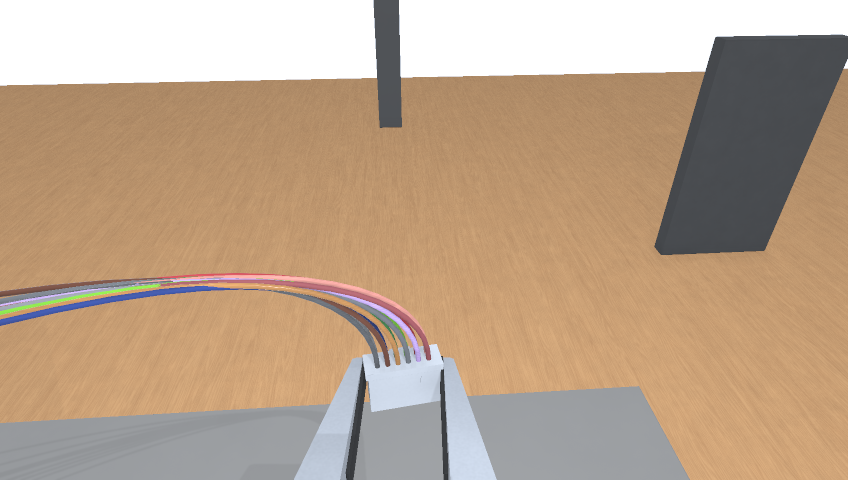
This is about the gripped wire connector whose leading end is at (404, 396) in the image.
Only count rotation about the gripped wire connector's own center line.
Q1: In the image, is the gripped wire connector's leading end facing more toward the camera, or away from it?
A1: away
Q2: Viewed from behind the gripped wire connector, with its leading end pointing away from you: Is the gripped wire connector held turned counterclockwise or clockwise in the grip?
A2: counterclockwise
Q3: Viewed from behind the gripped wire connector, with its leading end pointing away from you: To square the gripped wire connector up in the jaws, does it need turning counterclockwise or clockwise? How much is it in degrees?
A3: clockwise, 11.7°
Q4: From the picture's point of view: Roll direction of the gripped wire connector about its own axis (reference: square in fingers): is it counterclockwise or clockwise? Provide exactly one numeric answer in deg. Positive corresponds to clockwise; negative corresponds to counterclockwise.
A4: -11.7
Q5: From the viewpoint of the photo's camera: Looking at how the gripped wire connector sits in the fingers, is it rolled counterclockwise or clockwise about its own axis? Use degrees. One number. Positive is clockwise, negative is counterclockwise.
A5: -11.7
